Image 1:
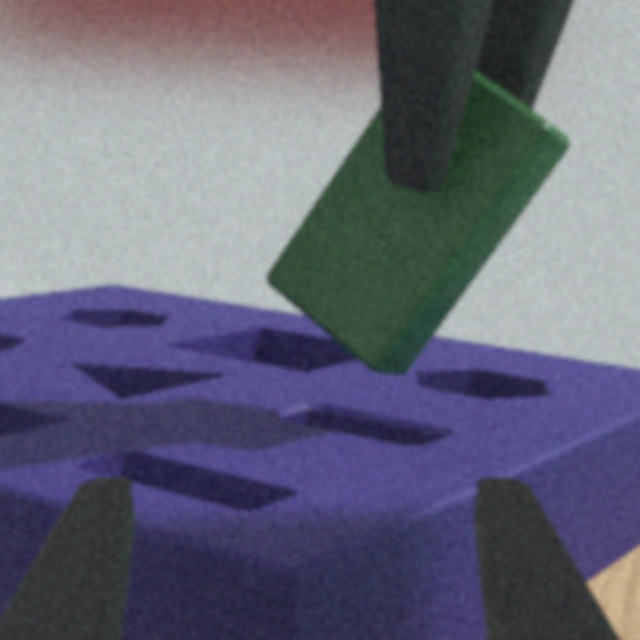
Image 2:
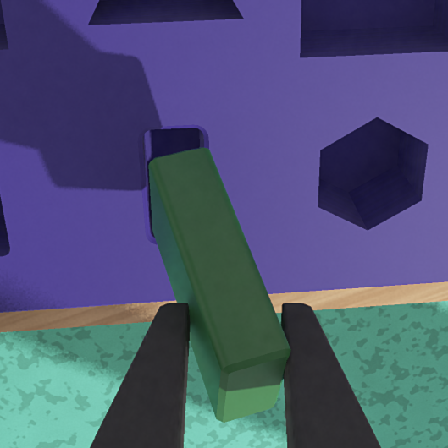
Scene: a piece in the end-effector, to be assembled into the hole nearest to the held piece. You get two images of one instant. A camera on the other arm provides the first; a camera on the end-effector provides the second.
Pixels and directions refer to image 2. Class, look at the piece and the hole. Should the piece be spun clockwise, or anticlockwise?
clockwise
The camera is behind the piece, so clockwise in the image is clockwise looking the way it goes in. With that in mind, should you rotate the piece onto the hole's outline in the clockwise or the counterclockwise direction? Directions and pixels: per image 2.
Rotate it in the clockwise direction.
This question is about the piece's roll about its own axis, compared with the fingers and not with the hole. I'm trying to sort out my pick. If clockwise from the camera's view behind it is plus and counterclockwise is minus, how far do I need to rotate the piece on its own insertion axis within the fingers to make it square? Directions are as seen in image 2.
-3°
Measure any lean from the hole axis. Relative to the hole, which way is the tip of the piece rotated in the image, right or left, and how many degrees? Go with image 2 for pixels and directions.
Left, 13 degrees
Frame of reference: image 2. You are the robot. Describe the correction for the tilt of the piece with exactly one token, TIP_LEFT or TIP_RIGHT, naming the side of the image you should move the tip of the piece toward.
TIP_RIGHT
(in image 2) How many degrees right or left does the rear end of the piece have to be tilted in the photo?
13° left.
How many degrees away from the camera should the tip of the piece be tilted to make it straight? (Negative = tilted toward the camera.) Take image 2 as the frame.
29°
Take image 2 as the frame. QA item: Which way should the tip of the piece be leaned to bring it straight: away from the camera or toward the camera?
The tip should be leaned 29° away from the camera.
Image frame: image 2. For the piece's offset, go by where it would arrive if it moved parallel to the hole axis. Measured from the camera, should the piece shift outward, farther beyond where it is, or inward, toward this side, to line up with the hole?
Outward
